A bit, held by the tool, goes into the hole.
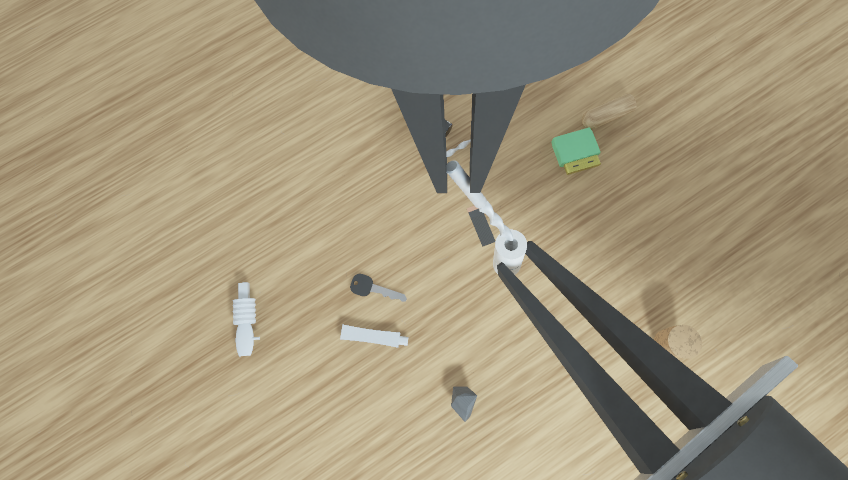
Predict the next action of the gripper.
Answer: Swing the bit's tail end 21.9° to the right, pivoting on its leading end. Move the bit 2 mm to the right and 1 mm nearer to the camera. Then push it straight in.
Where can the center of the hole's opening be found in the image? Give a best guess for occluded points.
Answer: (511, 244)
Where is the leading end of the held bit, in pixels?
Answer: (508, 237)
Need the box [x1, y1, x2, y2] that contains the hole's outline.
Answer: [504, 237, 518, 250]
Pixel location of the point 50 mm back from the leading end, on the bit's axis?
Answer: (472, 192)
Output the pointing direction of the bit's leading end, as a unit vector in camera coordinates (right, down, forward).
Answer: [0.45, 0.38, 0.81]
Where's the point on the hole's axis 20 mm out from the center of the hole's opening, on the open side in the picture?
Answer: (514, 230)
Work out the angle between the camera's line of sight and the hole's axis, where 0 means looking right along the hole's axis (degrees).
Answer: 19.1°
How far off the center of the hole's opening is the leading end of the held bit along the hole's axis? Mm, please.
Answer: 6 mm
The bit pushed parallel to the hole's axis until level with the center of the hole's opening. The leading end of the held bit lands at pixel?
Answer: (507, 241)
